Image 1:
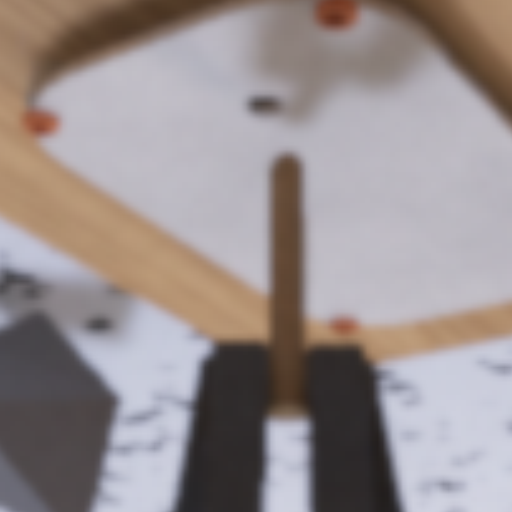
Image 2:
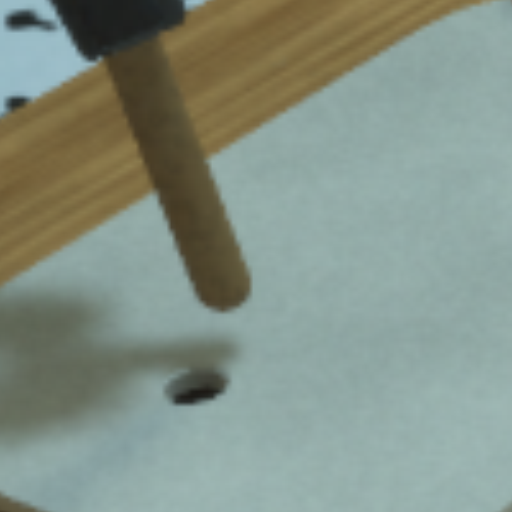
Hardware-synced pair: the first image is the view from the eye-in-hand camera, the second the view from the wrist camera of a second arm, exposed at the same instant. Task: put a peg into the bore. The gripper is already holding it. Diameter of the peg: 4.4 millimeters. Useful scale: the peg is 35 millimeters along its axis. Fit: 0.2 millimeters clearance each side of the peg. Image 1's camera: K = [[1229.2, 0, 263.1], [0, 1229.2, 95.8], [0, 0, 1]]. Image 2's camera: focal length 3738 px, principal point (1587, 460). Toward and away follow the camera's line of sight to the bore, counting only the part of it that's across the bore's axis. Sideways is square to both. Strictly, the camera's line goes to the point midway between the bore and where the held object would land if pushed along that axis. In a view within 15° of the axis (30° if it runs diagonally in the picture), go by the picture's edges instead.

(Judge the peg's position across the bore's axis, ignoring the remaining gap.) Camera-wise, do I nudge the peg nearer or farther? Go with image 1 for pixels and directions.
nearer
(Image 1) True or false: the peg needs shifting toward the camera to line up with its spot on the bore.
True
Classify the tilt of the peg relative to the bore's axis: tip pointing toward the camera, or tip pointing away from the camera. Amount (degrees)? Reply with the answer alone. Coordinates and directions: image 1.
7 degrees away
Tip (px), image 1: (287, 155)
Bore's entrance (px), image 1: (264, 107)
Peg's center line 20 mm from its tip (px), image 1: (287, 292)
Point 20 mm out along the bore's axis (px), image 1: (256, 249)
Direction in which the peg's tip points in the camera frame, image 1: [0.01, -0.77, 0.64]
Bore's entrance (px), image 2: (194, 384)
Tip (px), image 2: (230, 306)
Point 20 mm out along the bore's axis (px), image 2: (144, 171)
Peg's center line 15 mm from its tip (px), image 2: (170, 148)
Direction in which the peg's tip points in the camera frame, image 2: [0.09, 0.79, 0.60]
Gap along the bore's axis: 4.5 mm
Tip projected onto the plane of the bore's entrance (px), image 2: (241, 352)
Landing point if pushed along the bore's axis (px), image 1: (288, 125)
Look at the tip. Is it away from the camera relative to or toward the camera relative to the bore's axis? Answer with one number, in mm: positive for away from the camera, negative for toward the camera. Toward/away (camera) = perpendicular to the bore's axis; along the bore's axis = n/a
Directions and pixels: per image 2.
+3.4
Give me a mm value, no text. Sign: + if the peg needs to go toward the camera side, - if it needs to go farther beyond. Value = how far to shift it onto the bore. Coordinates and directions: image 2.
3.4
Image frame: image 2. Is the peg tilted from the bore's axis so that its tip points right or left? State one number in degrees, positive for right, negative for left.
+7
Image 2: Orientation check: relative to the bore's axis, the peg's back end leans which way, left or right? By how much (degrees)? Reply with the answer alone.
7 degrees left
